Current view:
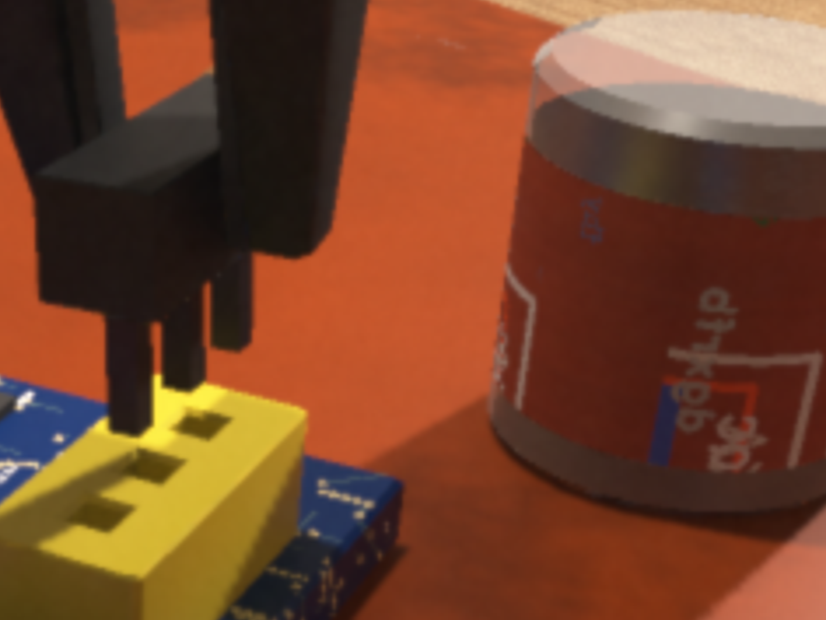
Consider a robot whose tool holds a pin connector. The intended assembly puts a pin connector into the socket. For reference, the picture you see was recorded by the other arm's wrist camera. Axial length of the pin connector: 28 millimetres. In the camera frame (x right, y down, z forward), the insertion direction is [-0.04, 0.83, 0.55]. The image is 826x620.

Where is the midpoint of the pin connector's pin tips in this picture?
x=183, y=385
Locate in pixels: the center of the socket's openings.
x=148, y=465
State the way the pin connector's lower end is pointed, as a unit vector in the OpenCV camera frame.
[0.01, 0.84, 0.54]
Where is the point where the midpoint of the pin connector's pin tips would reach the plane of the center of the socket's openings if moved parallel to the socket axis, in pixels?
x=180, y=456
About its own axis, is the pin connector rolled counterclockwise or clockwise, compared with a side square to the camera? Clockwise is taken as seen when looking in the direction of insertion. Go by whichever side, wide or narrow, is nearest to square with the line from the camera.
clockwise
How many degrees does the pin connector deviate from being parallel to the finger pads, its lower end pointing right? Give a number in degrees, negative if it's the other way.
1
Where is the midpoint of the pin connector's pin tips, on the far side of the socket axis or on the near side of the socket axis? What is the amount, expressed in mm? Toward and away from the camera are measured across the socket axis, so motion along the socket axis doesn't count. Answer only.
far side, 2.4 mm
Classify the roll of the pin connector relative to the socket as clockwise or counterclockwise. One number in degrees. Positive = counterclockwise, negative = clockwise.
-1
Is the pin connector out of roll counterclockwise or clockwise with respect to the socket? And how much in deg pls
clockwise, 1 deg
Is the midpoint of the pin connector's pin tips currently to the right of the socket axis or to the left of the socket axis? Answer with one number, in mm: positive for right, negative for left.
3.5
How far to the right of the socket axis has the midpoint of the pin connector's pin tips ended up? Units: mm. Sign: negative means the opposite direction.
3.5
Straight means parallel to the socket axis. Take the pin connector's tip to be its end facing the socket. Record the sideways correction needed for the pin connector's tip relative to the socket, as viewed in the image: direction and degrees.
Left, 3°
